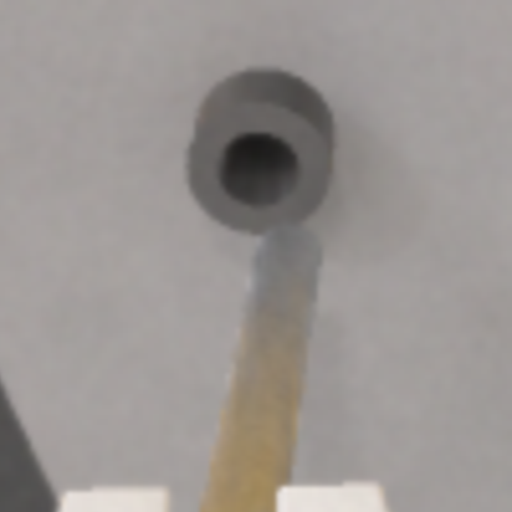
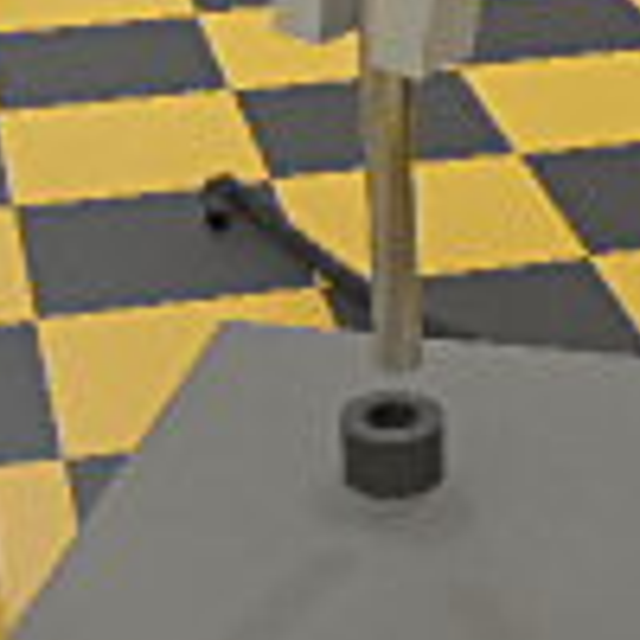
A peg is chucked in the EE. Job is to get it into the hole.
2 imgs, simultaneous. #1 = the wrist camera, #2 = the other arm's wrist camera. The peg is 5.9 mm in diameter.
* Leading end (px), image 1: [289, 253]
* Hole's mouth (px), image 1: [258, 169]
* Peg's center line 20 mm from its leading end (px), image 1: [268, 372]
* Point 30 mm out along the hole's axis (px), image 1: [228, 331]
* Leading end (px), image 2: [398, 362]
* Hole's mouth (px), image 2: [392, 415]
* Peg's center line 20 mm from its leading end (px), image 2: [391, 216]
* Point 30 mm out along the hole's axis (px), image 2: [386, 201]
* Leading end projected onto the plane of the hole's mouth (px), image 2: [400, 433]
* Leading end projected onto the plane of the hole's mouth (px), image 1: [296, 203]

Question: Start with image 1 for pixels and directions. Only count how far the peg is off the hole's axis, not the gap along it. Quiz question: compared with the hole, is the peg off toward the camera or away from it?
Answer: Away from it

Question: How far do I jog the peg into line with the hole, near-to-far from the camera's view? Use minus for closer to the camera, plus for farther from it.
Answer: -2.8 mm
